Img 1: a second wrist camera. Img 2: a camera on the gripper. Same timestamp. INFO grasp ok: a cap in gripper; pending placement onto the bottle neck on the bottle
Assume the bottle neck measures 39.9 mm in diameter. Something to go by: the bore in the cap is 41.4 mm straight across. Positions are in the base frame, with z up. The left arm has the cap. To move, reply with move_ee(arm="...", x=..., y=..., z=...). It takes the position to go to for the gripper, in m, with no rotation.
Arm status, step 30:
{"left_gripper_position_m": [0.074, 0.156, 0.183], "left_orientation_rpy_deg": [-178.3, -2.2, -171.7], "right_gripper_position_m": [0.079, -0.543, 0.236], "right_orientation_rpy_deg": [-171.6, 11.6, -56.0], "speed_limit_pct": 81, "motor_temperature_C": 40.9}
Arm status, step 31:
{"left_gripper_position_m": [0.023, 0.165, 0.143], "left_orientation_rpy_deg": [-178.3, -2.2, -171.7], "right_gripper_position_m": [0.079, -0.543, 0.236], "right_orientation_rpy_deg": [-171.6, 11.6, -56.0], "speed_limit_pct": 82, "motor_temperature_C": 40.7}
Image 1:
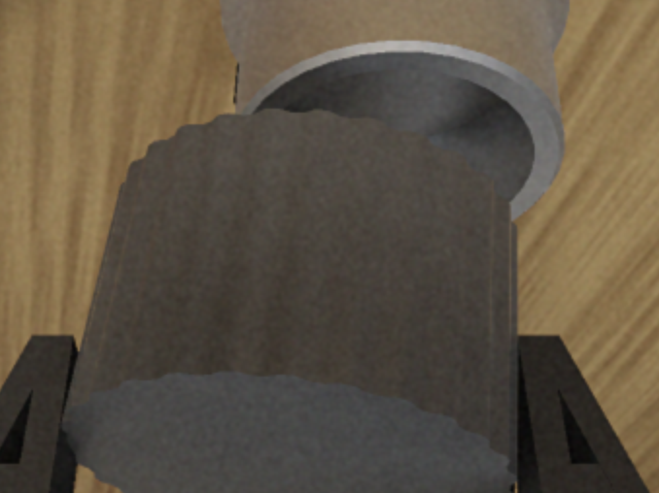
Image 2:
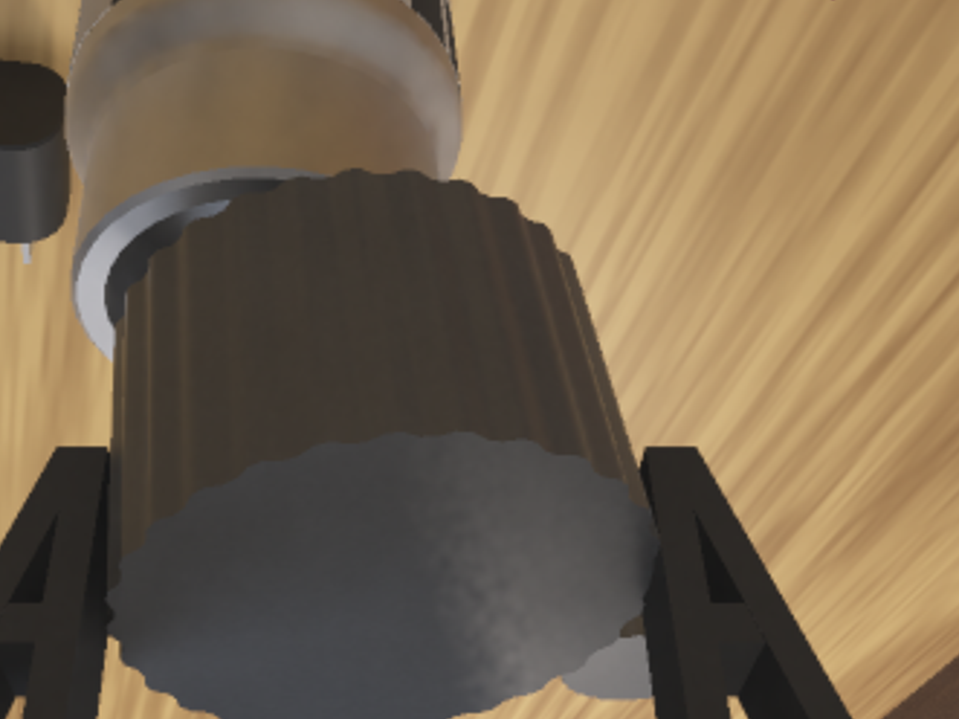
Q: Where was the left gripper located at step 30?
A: [0.074, 0.156, 0.183]
